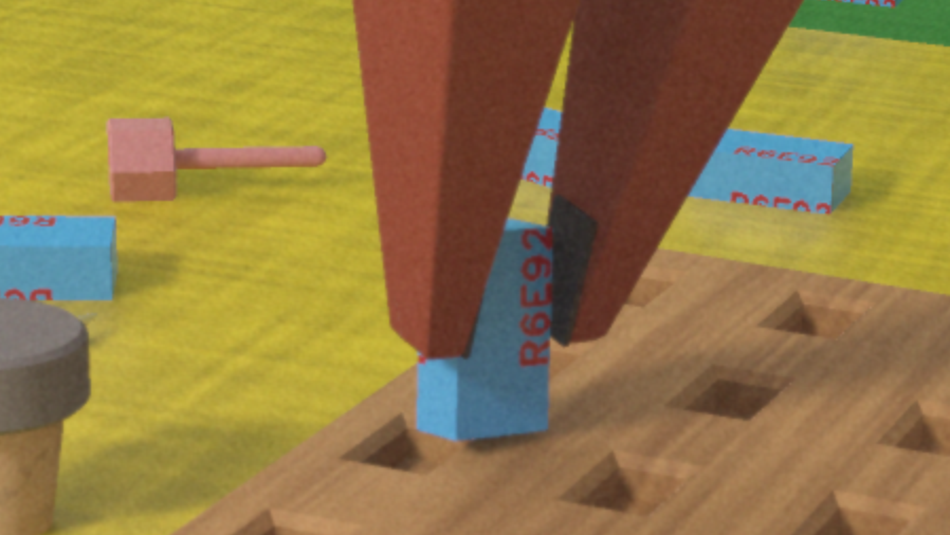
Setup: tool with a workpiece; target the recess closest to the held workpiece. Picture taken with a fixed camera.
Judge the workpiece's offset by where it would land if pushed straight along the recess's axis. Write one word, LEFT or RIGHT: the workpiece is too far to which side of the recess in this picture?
RIGHT
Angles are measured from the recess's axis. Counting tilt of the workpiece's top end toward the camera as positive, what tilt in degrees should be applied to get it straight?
10°
